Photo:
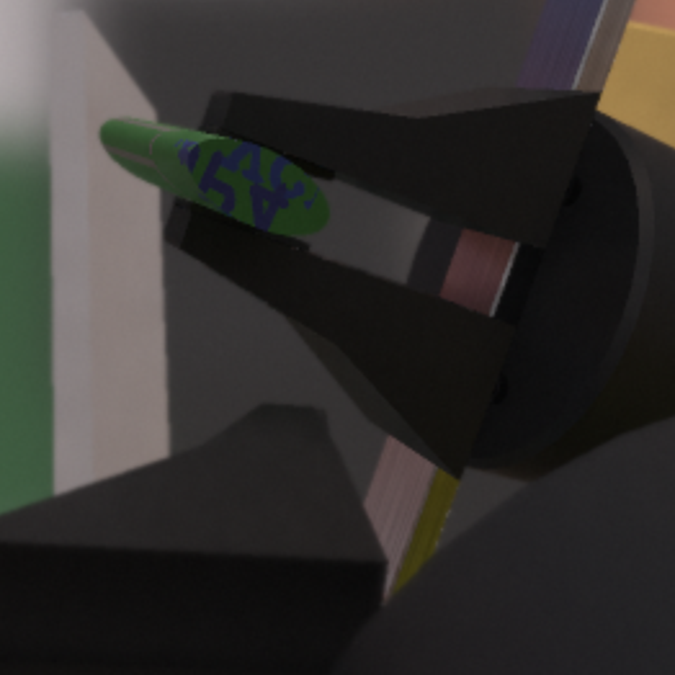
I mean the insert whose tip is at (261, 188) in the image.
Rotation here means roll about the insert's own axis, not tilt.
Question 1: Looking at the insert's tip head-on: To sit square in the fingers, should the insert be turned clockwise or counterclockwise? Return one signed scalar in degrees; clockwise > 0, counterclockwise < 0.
-6
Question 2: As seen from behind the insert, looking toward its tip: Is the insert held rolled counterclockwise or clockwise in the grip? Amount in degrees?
6 degrees counterclockwise
